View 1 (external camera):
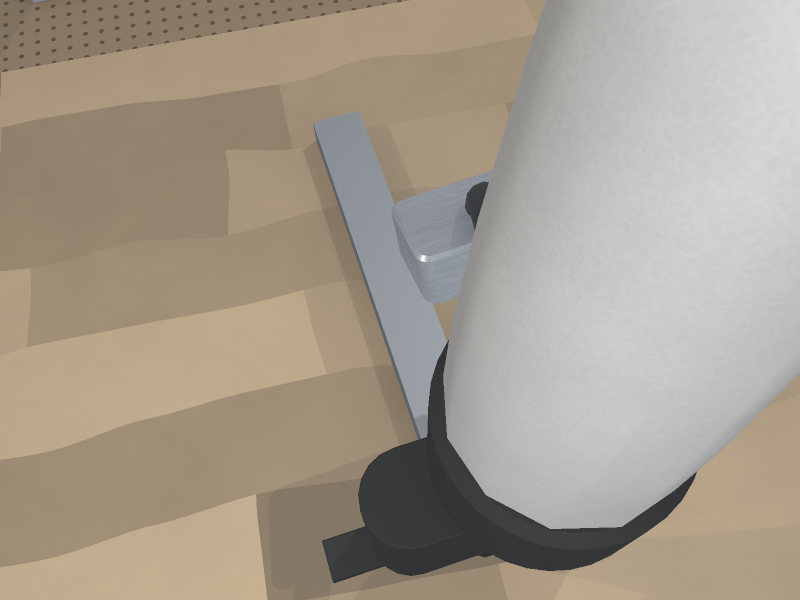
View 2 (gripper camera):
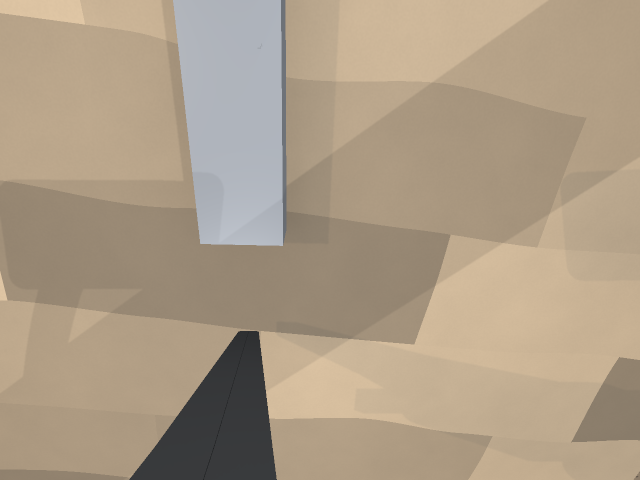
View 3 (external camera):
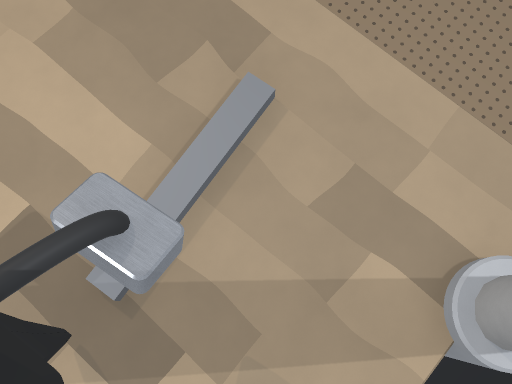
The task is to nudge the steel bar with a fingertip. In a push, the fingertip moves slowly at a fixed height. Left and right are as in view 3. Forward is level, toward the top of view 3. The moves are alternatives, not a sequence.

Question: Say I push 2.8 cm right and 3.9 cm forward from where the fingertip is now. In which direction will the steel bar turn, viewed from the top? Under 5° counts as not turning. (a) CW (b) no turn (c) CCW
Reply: b

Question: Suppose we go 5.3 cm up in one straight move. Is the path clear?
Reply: Yes.

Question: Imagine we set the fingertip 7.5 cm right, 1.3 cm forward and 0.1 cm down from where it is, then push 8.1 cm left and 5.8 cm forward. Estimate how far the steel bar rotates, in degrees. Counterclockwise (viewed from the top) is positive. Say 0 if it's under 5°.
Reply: -24

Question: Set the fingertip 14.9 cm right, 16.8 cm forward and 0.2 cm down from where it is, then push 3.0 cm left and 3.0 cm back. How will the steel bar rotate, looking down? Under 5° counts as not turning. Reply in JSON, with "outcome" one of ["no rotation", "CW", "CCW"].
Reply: {"outcome": "no rotation"}

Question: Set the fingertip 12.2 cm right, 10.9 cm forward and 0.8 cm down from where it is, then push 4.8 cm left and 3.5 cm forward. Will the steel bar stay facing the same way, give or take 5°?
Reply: No

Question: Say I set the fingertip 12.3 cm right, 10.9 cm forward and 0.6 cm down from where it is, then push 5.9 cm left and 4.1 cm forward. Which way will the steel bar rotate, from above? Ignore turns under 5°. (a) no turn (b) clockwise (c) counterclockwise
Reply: c

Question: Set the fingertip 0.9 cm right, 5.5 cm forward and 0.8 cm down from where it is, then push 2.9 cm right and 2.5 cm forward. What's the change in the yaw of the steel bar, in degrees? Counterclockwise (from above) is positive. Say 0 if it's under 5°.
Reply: 0

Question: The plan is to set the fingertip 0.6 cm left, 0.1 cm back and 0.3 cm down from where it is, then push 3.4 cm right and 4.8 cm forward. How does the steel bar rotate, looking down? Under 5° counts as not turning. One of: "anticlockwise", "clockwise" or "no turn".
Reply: no turn

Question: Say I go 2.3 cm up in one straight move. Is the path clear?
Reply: Yes.
